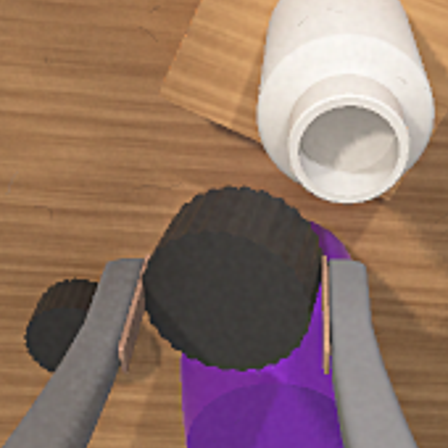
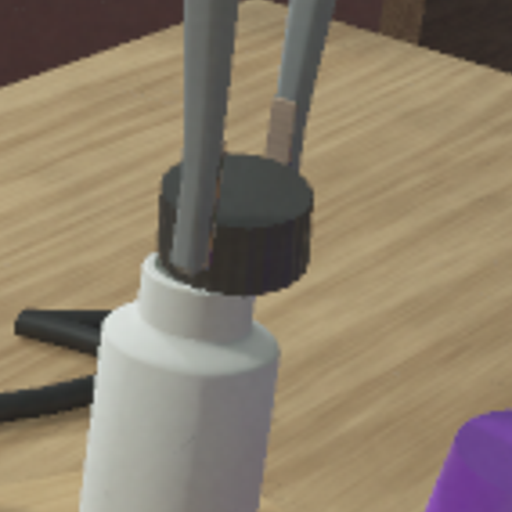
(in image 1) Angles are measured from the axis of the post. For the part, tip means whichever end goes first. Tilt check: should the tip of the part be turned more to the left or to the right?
left
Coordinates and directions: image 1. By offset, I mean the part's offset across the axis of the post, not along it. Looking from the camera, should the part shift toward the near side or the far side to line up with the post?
Near side
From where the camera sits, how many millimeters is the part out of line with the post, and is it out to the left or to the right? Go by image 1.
18 mm, to the left
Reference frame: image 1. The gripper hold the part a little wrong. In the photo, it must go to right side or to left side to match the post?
Right side
